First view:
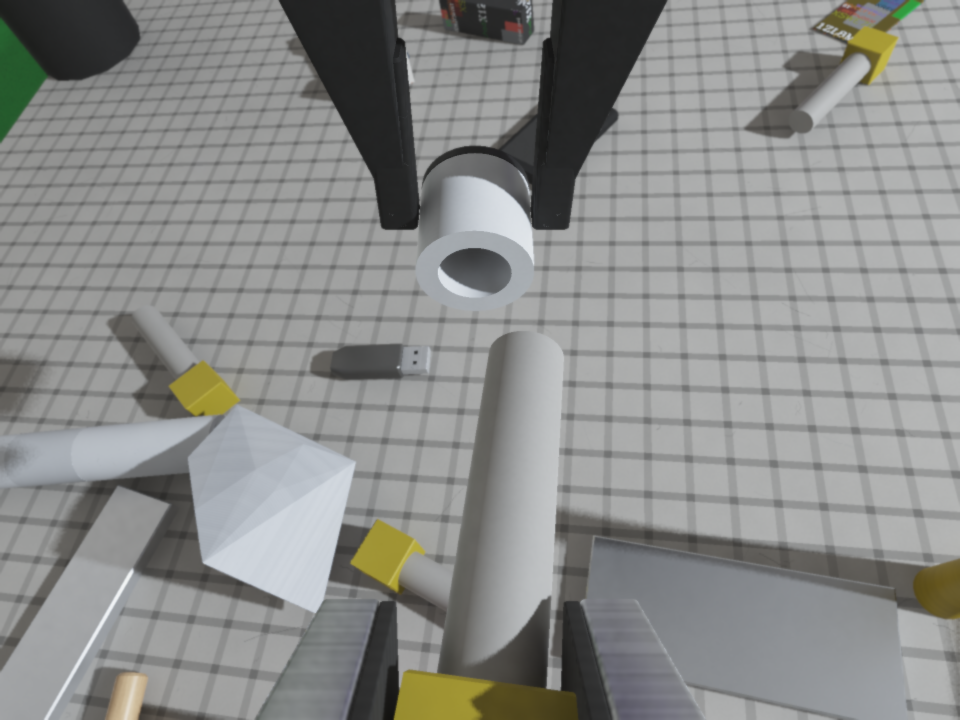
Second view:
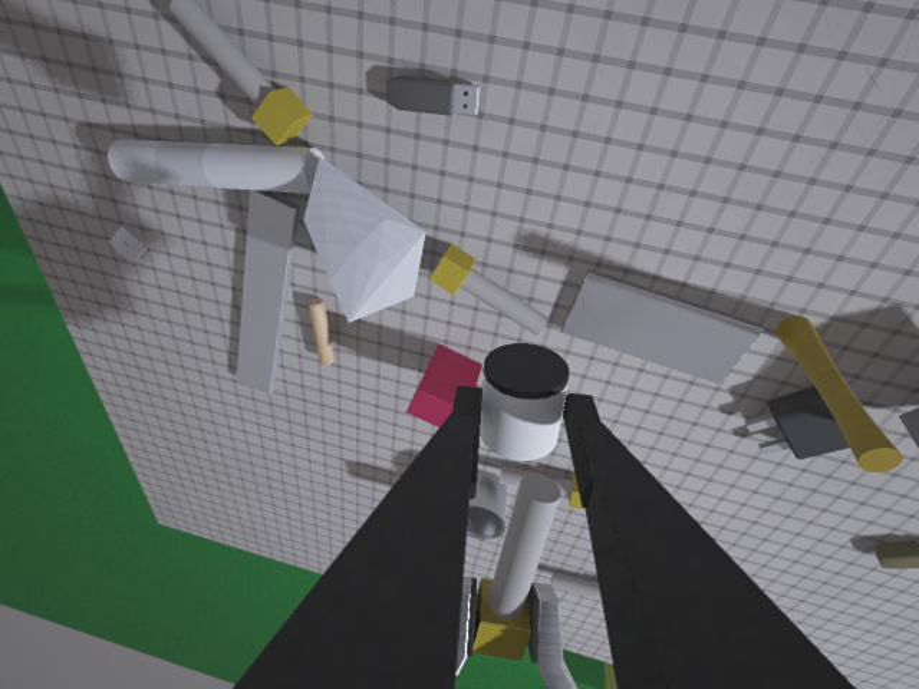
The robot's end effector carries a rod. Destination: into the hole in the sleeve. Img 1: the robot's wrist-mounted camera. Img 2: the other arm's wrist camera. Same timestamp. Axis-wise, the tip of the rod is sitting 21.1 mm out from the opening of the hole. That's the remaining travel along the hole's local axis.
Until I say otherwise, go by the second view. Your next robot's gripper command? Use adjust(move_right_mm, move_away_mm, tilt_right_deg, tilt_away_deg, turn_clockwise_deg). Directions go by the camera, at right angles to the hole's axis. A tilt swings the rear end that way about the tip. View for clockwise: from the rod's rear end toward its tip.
adjust(-9.2, 0.7, 6, 9, 0)
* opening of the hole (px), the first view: [474, 273]
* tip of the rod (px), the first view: [526, 357]
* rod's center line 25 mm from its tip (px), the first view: [512, 482]
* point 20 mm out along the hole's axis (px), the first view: [474, 359]
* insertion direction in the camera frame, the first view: [0.00, -0.83, 0.56]
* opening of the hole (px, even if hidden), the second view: [518, 431]
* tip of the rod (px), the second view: [540, 488]
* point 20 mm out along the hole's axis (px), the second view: [512, 478]
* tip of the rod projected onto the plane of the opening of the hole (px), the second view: [549, 439]
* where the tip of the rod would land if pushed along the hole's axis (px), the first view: [521, 266]
